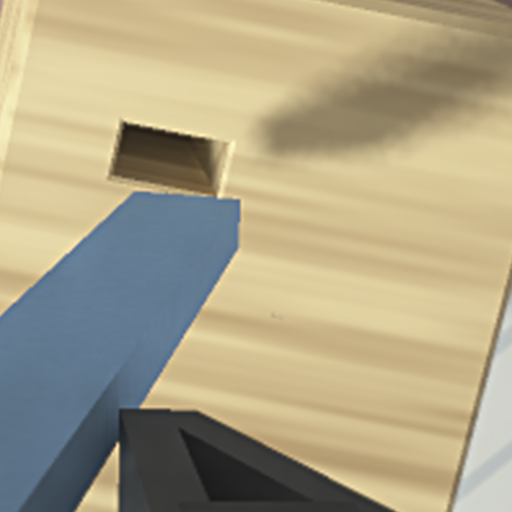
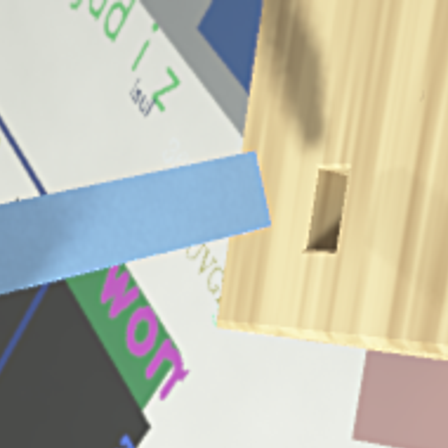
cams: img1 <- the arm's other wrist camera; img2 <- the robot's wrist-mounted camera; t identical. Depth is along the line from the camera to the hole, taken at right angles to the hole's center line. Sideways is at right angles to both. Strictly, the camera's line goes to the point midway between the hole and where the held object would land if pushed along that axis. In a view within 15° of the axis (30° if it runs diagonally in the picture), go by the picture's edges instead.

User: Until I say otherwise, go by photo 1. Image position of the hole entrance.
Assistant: (171, 160)

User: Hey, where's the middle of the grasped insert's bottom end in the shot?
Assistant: (186, 218)

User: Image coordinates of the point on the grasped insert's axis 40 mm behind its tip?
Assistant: (24, 413)

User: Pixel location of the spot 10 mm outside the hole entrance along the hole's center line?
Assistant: (188, 197)

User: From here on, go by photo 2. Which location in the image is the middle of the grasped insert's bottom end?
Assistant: (252, 191)

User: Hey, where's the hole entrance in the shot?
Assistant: (325, 208)

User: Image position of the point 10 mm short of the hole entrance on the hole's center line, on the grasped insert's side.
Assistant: (259, 193)

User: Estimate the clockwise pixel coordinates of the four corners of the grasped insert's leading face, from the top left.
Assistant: (233, 158), (255, 150), (271, 225), (249, 231)

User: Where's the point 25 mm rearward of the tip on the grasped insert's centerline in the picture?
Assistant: (54, 237)

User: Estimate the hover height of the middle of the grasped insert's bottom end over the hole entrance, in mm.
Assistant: 11.9 mm

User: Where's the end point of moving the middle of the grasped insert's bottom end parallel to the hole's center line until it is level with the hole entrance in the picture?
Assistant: (332, 210)

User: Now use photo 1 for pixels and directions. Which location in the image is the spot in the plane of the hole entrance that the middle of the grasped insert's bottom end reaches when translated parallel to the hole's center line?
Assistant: (166, 172)

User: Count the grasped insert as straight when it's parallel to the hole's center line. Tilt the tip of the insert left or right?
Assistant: Left

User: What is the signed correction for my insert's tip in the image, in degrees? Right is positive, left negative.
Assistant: -14.6°

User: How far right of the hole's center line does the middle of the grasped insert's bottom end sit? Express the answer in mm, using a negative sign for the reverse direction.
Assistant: -0.7

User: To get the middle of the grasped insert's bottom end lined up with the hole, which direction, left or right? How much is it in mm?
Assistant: right, 0.7 mm

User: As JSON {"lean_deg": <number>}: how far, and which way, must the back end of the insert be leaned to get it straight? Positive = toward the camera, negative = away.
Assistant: {"lean_deg": -11.6}

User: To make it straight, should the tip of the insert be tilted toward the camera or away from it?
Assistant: The tip should be tilted 11.6° toward the camera.

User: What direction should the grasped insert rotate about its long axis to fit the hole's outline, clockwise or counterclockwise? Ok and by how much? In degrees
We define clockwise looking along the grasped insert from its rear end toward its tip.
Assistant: clockwise, 11.5 deg

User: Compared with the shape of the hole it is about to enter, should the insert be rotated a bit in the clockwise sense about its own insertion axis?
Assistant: Yes

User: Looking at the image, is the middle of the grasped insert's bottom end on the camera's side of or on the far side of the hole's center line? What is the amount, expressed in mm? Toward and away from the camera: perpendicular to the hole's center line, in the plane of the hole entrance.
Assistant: far side, 0.8 mm
